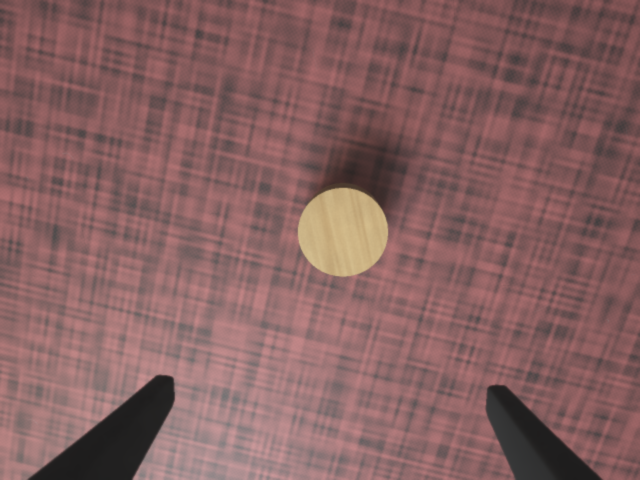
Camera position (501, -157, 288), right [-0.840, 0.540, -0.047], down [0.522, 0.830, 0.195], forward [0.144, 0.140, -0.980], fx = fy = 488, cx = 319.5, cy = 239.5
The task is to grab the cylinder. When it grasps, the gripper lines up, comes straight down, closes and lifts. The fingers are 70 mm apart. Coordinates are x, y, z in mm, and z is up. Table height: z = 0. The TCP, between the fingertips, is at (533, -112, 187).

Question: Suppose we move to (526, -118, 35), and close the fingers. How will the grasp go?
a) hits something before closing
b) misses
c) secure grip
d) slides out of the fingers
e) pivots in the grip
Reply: b
